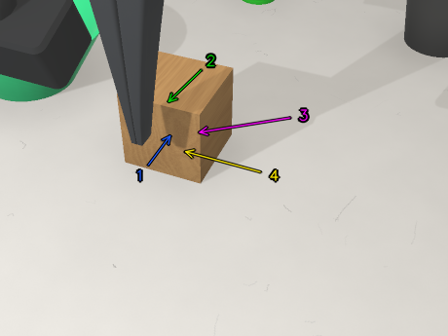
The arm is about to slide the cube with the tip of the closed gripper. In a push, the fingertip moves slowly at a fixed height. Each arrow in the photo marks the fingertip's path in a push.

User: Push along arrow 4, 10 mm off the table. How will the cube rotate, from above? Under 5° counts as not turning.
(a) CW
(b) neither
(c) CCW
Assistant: a
